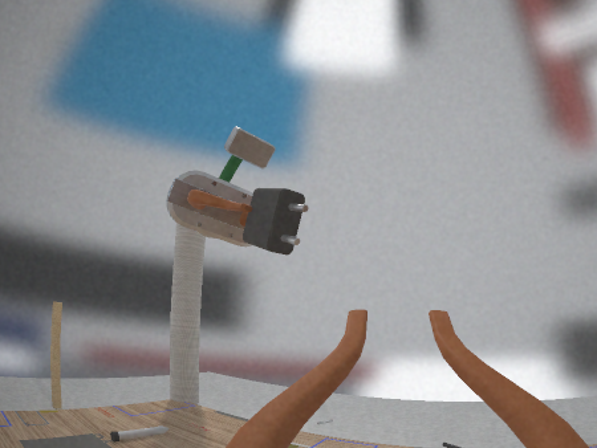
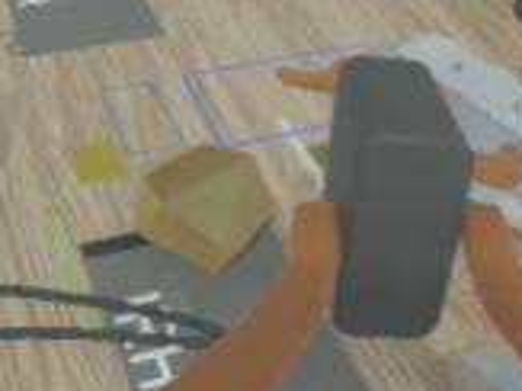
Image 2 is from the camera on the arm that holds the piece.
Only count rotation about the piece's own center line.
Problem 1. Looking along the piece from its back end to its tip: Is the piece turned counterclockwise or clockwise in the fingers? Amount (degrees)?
clockwise, 6 deg
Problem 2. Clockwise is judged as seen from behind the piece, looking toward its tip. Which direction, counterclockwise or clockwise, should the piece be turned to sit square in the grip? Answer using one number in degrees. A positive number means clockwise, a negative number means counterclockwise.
-6
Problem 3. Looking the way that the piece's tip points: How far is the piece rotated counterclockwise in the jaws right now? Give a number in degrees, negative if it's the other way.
-6
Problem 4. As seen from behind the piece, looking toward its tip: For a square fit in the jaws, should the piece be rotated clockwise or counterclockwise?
counterclockwise
